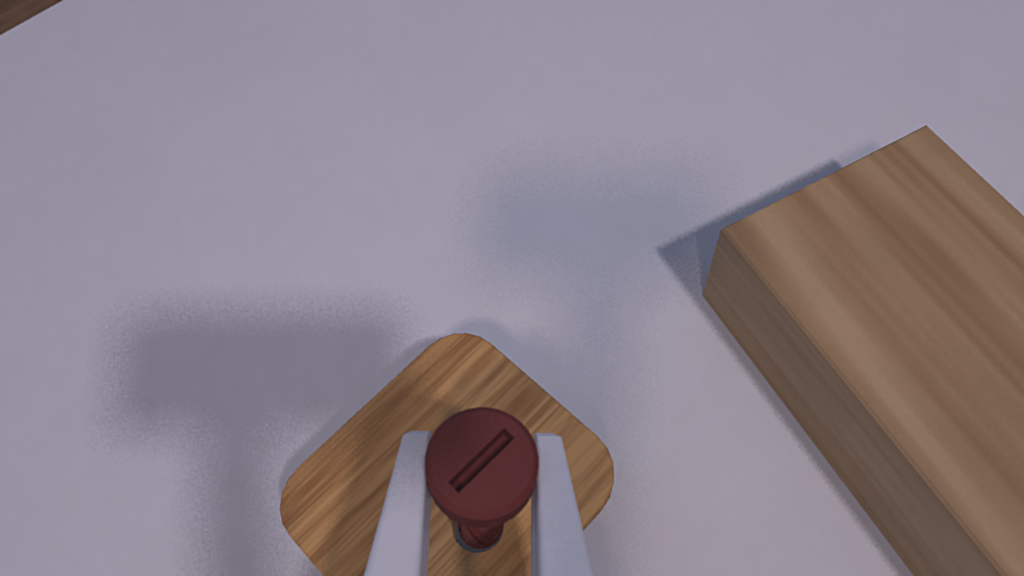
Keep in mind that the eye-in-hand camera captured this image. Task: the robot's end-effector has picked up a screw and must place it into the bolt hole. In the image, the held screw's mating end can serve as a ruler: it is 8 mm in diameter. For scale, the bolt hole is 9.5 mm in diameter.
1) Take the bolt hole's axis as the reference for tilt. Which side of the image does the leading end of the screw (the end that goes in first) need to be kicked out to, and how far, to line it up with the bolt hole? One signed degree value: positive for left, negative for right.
-7°
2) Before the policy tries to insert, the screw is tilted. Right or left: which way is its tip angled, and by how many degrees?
Left, 7 degrees
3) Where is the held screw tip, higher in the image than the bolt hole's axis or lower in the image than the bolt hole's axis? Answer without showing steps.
lower
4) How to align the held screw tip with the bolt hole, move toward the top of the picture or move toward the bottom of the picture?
up
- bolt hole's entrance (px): [477, 525]
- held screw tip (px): [480, 526]
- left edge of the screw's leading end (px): [458, 526]
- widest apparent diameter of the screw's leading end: 44 px
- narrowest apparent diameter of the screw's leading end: 43 px
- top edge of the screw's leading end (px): [480, 505]
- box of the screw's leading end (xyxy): [459, 505, 501, 549]
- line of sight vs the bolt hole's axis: 14°
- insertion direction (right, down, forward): [0.08, 0.48, 0.87]
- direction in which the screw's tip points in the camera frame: [-0.04, 0.49, 0.87]
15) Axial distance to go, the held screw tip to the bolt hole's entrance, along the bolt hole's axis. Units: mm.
Can't tell exactly from nearly end-on: about 0 to 14 mm. A side view would settle it.
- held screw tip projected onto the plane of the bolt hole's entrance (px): [481, 529]
